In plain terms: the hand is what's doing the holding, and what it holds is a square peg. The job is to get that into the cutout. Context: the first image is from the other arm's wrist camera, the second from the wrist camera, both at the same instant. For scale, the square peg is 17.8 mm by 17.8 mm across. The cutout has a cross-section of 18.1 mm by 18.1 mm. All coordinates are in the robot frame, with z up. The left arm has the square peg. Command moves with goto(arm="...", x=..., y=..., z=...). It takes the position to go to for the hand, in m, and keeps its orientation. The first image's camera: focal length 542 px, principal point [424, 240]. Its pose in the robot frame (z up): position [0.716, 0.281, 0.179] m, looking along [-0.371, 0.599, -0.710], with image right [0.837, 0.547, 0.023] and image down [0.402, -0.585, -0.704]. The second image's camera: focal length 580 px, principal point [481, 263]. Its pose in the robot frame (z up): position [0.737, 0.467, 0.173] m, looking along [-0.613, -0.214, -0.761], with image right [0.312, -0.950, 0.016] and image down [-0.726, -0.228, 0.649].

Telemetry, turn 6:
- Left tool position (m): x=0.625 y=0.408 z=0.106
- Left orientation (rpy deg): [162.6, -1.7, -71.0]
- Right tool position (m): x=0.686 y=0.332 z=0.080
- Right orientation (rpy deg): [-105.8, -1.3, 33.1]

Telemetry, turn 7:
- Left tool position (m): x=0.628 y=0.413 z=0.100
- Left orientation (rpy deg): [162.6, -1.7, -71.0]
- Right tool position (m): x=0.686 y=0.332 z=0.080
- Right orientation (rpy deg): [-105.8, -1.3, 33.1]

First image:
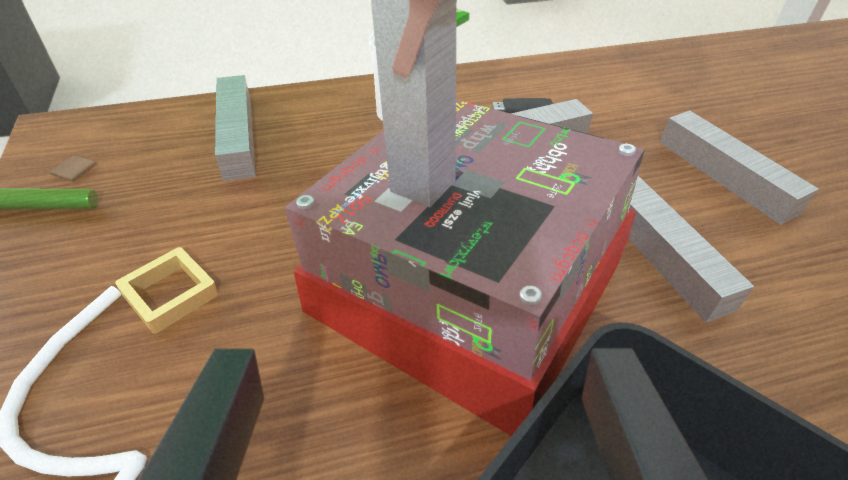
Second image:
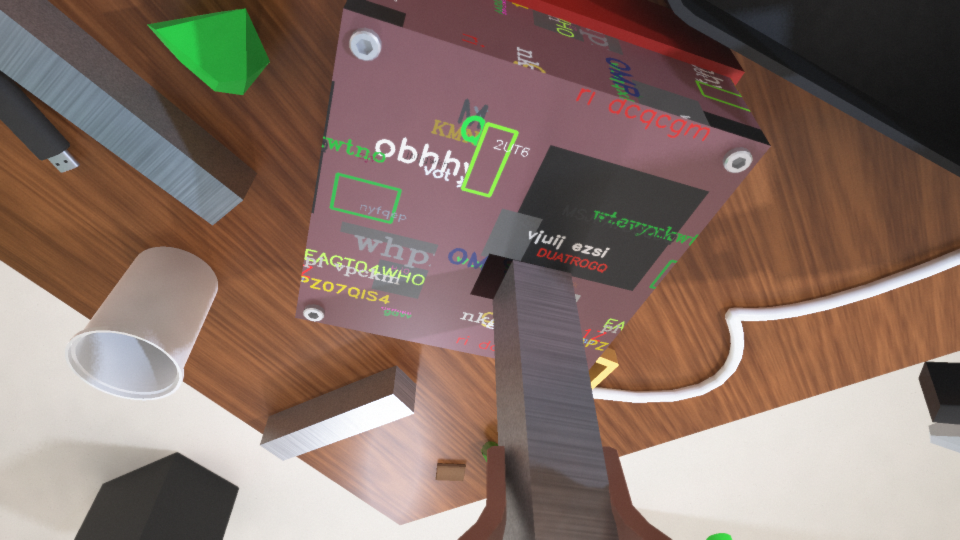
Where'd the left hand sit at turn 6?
x=0.625 y=0.408 z=0.106
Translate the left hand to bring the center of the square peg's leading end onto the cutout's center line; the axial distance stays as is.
goto(arm="left", x=0.628, y=0.420, z=0.100)
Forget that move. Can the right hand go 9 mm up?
goto(arm="right", x=0.686, y=0.332, z=0.089)
